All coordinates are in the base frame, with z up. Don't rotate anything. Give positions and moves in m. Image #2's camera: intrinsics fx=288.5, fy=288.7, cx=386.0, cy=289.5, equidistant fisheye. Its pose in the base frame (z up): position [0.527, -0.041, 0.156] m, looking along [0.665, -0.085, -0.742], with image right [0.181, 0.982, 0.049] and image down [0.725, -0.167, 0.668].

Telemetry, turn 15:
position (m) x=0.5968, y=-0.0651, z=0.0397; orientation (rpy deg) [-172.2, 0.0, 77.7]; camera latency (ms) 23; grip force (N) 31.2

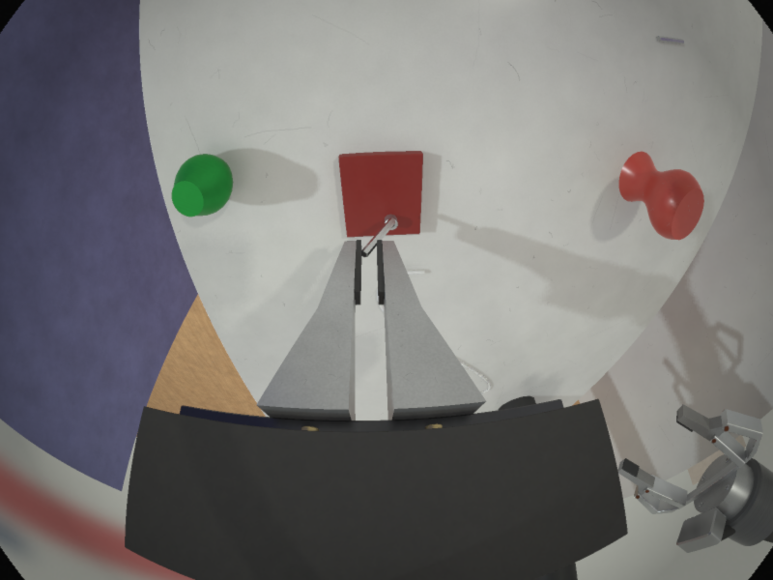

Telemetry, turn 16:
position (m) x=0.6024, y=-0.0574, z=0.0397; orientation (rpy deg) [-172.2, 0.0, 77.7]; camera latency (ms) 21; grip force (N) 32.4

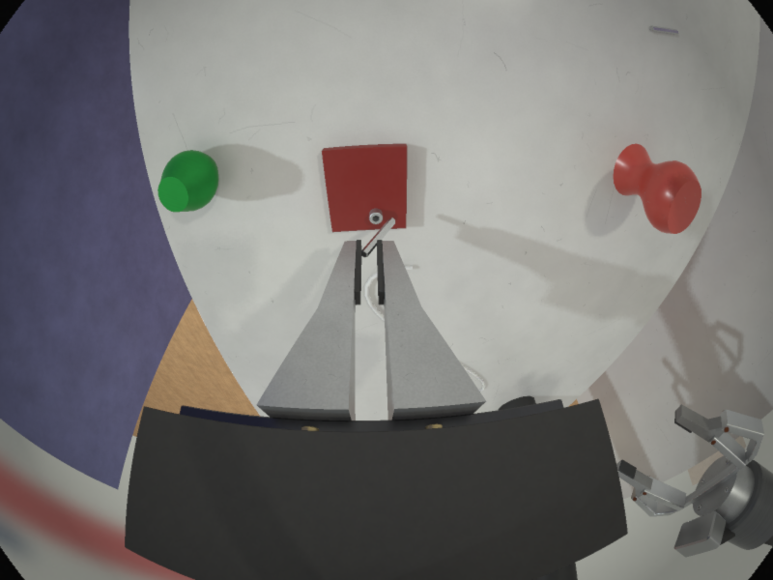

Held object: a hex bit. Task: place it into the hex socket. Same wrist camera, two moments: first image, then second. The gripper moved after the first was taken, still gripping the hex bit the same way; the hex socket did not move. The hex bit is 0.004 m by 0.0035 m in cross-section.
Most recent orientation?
[-172.2, 0.0, 77.7]
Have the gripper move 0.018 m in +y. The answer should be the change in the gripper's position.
x=0.0000, y=0.0180, z=0.0000
